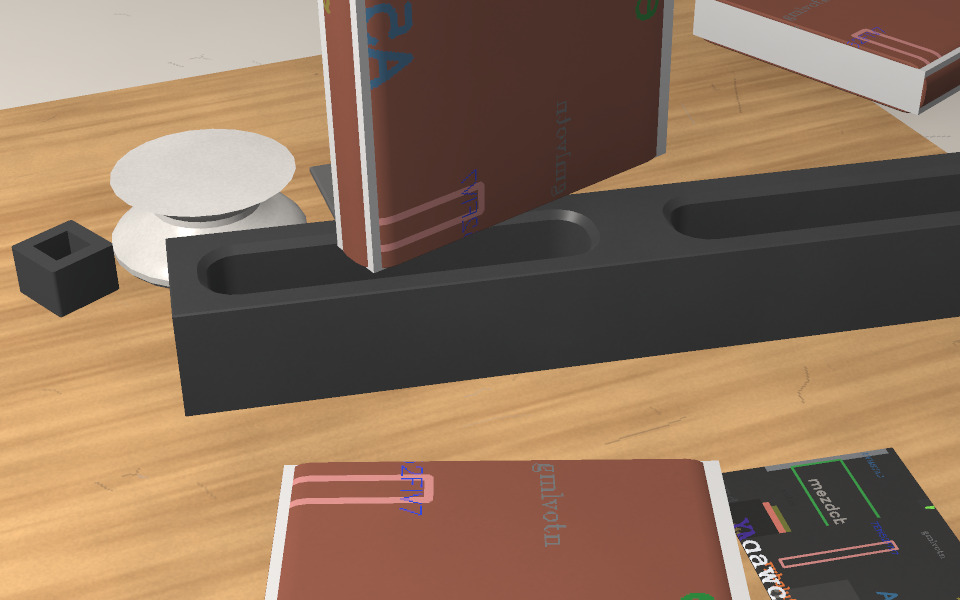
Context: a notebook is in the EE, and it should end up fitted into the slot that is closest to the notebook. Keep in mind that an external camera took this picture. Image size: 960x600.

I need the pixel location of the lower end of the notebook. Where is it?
(507, 198)
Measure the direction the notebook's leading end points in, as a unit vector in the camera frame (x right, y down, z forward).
[0.02, 0.83, 0.55]
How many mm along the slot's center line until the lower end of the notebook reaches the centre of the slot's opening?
5.5 mm
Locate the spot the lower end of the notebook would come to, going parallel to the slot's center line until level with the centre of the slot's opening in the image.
(507, 218)
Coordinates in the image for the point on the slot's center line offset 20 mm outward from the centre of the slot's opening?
(398, 172)
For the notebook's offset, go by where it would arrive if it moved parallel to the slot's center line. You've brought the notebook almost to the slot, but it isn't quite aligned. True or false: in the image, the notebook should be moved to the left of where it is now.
True
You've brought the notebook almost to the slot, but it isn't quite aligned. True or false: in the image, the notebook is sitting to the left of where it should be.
False
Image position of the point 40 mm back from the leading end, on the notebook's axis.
(506, 39)
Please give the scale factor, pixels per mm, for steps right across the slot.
4.4
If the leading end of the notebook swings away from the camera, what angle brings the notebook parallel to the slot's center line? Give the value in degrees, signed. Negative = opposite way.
0
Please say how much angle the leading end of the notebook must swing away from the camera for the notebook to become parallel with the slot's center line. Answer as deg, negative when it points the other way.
0
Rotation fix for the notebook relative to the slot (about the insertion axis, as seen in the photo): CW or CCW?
CW
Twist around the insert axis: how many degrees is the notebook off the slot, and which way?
25°, counterclockwise
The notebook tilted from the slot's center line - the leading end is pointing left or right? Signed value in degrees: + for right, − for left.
1
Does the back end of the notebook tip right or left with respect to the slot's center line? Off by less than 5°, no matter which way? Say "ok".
ok
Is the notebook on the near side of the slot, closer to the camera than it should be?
No
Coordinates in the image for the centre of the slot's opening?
(401, 250)
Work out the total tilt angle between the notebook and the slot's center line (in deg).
1°
